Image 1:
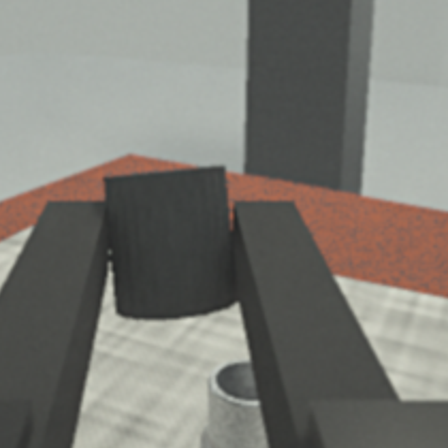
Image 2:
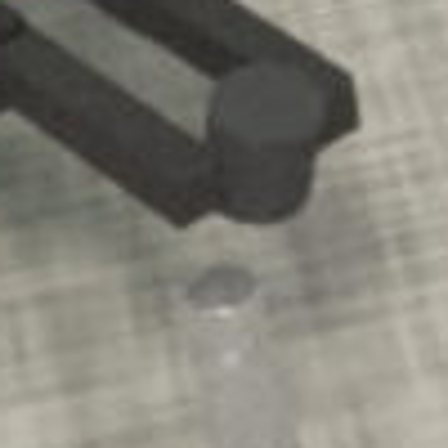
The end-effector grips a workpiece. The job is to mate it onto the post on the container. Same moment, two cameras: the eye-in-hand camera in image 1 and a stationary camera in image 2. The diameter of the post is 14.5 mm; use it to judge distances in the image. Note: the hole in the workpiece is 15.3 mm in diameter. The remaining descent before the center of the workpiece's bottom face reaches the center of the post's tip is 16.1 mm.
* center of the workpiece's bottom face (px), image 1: (177, 305)
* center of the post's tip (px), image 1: (248, 380)
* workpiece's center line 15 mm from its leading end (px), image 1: (168, 216)
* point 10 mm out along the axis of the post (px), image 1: (250, 329)
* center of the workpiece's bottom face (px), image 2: (255, 185)
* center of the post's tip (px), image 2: (220, 287)
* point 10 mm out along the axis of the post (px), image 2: (212, 247)
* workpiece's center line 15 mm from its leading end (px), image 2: (263, 131)
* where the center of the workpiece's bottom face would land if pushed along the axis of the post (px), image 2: (267, 248)
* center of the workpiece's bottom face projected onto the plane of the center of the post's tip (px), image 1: (176, 389)
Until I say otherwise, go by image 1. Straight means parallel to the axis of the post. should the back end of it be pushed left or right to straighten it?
right
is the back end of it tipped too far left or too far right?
left
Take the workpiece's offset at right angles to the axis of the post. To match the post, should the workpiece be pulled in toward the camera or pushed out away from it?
Pushed out
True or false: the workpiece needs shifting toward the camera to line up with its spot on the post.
False
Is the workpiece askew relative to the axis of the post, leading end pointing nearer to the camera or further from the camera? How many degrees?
15° nearer
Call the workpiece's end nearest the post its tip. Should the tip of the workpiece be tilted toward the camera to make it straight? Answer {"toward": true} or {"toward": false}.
{"toward": false}
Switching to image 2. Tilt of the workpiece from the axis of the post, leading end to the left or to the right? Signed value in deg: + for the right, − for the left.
-13
